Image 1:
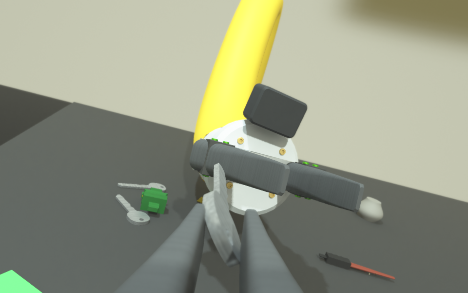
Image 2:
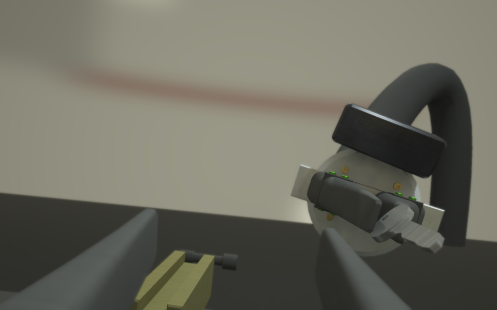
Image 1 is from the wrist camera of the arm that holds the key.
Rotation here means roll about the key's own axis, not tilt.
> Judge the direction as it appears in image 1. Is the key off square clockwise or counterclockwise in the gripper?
Counterclockwise
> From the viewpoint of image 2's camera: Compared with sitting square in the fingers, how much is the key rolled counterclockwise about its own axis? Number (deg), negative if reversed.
-29.4
